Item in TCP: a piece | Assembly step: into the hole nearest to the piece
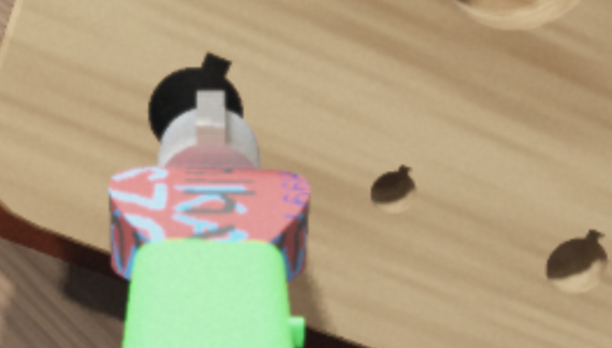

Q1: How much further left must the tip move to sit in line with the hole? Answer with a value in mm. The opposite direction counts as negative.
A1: 1.8
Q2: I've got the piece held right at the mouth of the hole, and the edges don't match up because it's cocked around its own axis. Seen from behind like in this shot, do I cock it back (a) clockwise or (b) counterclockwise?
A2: a
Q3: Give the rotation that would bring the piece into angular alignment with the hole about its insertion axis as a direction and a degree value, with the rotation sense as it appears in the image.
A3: clockwise 22 deg
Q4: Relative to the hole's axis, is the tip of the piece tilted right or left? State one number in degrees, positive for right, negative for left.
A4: 0
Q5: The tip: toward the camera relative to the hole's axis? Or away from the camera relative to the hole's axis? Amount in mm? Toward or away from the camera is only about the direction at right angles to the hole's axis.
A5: 0.6 mm away
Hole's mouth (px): (195, 113)
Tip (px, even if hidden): (209, 154)
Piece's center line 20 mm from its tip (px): (209, 221)
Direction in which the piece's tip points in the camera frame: [-0.03, -0.50, 0.87]
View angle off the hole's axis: 19°
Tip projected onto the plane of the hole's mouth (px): (209, 118)
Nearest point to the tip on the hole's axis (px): (194, 149)
